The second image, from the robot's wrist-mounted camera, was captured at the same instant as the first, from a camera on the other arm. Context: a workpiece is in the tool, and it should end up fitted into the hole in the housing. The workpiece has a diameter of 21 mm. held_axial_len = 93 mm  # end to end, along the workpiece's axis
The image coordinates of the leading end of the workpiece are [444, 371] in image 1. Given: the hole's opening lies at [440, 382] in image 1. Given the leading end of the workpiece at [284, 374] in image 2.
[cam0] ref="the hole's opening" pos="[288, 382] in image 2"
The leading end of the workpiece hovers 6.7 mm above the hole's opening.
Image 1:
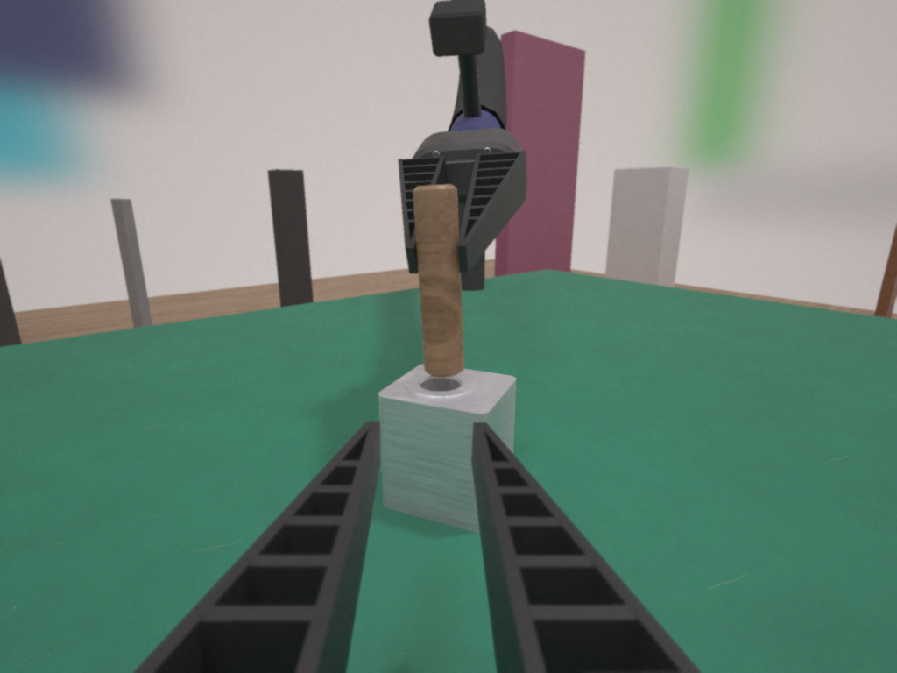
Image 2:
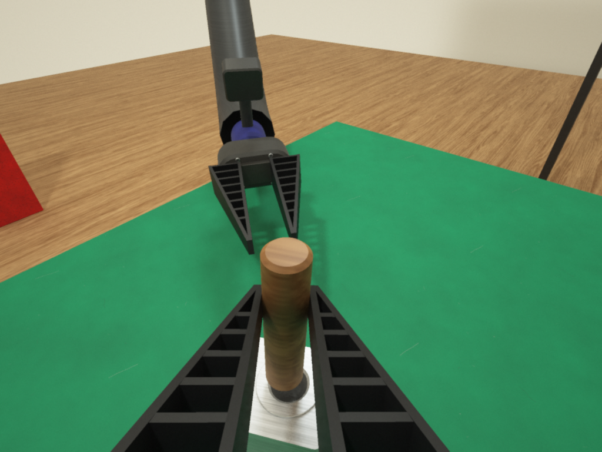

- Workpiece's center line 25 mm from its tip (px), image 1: [442, 325]
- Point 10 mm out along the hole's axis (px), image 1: [440, 364]
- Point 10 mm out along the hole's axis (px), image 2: [288, 372]
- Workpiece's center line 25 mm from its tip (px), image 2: [284, 349]
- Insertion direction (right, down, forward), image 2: [0.01, 0.79, 0.61]
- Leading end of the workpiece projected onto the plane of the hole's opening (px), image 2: [284, 380]
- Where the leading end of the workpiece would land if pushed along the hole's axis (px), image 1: [444, 383]

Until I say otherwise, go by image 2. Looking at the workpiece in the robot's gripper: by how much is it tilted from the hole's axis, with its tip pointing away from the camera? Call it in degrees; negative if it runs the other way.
1

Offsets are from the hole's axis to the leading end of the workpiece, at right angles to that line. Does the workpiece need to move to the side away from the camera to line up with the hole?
No

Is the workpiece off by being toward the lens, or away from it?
Away from the lens, 1 mm.

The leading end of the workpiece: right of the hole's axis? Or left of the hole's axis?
Left
